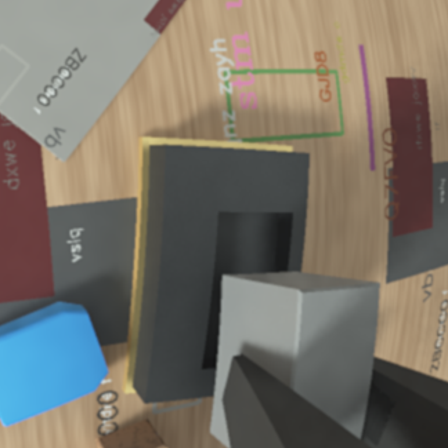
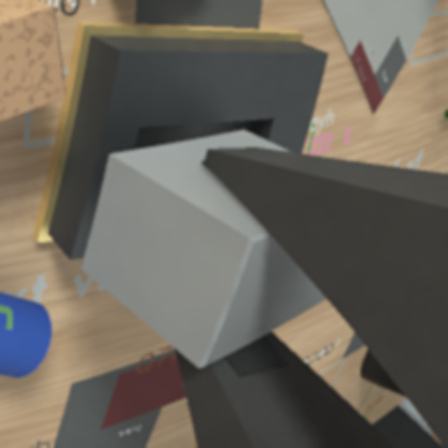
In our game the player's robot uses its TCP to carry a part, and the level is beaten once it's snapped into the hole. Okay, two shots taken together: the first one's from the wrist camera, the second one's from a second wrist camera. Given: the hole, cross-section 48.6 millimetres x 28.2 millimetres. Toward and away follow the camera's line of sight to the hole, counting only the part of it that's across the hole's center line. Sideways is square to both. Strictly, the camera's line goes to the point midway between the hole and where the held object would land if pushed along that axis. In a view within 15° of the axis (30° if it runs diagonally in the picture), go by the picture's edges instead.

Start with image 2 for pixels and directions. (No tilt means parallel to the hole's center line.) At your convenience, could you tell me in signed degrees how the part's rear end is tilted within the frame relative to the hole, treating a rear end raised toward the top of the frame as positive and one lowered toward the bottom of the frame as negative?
+5°

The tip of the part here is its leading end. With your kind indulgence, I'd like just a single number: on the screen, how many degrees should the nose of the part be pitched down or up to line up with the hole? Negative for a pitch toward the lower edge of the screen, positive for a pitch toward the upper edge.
+5°

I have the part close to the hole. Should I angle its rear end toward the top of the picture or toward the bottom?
Bottom

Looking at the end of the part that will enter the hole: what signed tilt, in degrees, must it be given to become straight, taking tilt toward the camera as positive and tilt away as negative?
-6°

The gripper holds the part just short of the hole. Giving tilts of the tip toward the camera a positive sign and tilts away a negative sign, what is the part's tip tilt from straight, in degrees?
+6°

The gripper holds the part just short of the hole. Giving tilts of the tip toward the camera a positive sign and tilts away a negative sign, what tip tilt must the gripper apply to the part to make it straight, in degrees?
-6°

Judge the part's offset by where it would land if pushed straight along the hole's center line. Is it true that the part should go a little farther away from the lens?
Yes

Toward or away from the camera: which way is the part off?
Toward the camera

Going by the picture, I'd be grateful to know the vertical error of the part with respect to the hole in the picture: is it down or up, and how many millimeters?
Down, 8 mm

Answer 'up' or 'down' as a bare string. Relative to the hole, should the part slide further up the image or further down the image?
up

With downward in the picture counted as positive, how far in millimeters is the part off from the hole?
+8 mm
